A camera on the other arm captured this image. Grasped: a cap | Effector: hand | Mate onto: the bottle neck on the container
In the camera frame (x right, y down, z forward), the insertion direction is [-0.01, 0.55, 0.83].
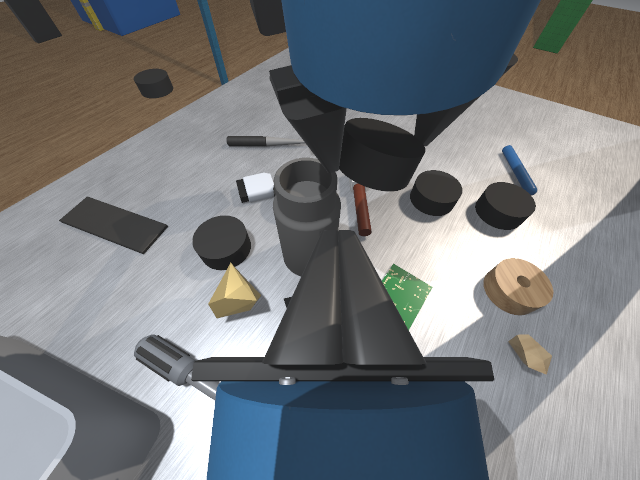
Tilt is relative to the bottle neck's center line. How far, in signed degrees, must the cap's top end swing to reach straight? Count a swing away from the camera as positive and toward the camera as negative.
-13°
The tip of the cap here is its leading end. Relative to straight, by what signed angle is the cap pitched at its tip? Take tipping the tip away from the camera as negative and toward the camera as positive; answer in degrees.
+13°
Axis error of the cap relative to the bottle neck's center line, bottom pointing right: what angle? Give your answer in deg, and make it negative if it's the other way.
-11
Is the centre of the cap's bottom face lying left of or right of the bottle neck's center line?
right
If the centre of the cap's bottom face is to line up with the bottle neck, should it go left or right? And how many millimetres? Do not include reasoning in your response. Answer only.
left, 37.8 mm
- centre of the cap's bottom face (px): (372, 168)
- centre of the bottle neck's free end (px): (305, 177)
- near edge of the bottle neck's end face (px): (301, 200)
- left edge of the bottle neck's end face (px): (275, 175)
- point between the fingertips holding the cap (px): (376, 155)
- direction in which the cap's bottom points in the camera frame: [-0.22, 0.70, 0.68]
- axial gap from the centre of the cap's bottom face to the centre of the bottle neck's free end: 8.8 mm
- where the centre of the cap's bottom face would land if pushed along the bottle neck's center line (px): (369, 180)
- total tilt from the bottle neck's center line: 17 degrees
